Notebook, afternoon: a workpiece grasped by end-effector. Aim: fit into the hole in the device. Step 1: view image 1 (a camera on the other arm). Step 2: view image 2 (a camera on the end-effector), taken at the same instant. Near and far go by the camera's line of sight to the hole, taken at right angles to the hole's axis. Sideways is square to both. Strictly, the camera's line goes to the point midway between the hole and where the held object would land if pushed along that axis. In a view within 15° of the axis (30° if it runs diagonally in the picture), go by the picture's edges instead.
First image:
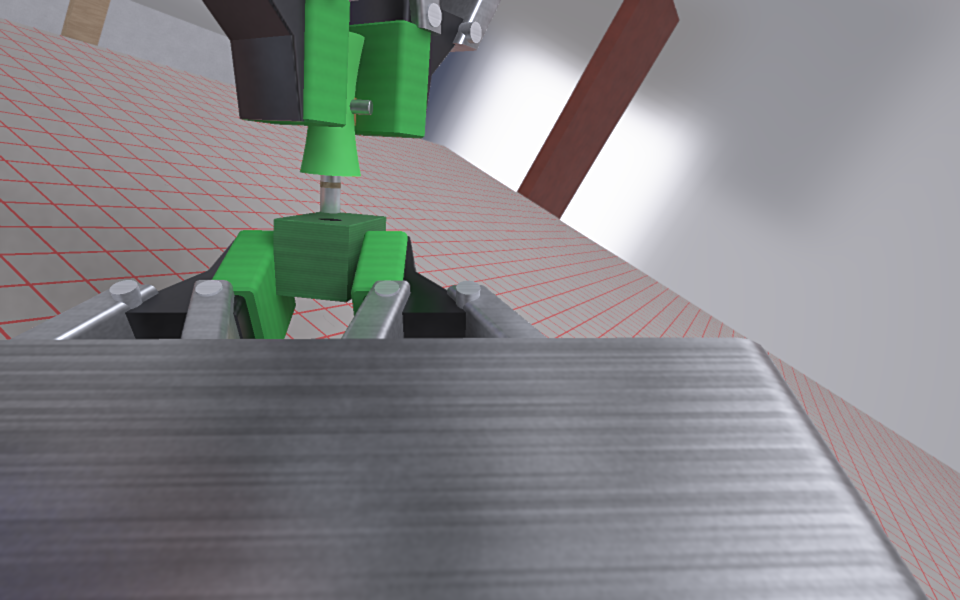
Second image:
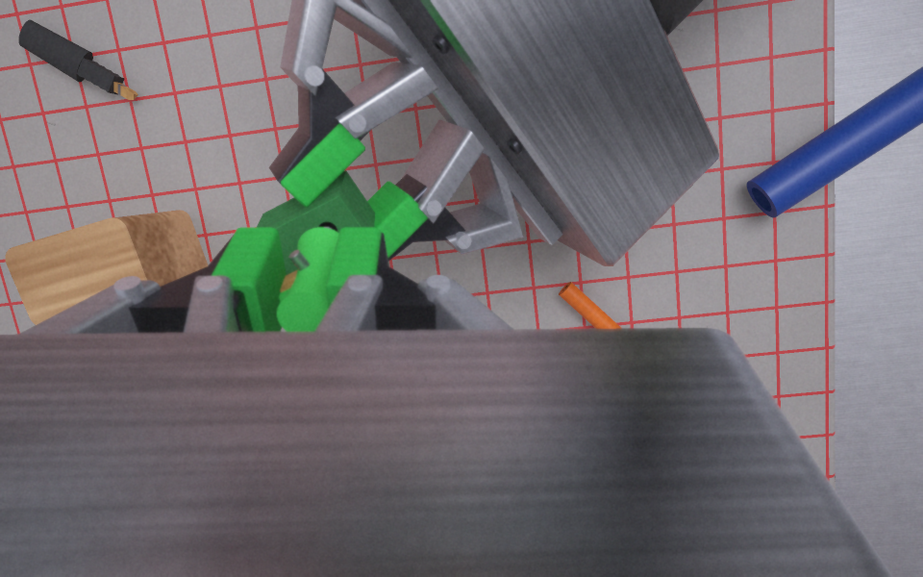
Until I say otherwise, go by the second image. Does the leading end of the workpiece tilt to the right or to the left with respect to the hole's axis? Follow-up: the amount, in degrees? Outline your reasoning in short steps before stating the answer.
Leading end at (326, 233)
30 mm back along its center line: (311, 300)
If it were straight, that would be at (307, 302)
The difference has a component of 3.4 px to the right
At about 4.65 px/mm, that's 3.4 / 4.65 = 0.7 mm
Its tail end leans asin(0.7 / 30) = 1° that way, so its leading end points to the left
Final answer: 1 degree left

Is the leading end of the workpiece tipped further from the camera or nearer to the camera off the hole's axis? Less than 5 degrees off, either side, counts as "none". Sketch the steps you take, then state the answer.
If it were straight, the workpiece would be seen about 32° from end-on
It's seen about 30° from end-on
Its tail end leans 32 - 30 = 2° nearer to the camera, so its leading end points further from the camera
Final answer: none
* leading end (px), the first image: (330, 212)
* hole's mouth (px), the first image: (330, 219)
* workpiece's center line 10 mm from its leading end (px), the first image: (330, 164)
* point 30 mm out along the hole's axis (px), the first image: (334, 73)
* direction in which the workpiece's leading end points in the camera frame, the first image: [-0.08, 0.97, 0.24]
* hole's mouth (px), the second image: (327, 230)
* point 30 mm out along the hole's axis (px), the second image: (308, 297)
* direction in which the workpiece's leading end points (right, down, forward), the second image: [-0.08, -0.57, 0.82]
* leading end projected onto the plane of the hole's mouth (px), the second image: (327, 230)
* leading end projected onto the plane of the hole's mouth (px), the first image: (330, 219)
